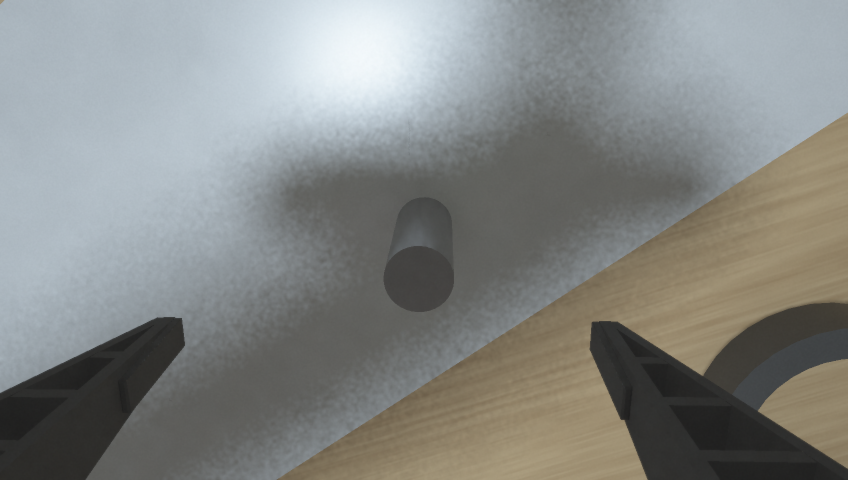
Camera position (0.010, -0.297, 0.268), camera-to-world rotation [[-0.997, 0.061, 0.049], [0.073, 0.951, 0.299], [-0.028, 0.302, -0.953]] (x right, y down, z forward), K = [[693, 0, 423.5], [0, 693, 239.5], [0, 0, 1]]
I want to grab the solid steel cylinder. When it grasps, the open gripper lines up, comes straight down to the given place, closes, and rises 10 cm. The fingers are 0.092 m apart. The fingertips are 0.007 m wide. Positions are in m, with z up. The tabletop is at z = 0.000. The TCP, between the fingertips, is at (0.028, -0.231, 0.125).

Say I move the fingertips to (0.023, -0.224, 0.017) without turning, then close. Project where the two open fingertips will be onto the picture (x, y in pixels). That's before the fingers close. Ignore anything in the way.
(303, 225) and (547, 227)

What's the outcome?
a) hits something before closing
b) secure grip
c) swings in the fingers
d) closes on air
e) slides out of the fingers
b

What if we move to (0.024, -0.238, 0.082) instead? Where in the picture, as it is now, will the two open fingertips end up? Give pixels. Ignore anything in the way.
(246, 243) and (572, 245)

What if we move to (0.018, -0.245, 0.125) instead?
(216, 270) and (635, 273)

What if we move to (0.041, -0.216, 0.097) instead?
(185, 340) and (522, 344)

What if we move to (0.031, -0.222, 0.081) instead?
(234, 295) and (550, 297)

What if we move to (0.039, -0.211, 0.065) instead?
(228, 310) and (517, 312)

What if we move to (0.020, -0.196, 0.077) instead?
(287, 368) and (587, 372)

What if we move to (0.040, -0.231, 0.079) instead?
(201, 267) and (517, 270)
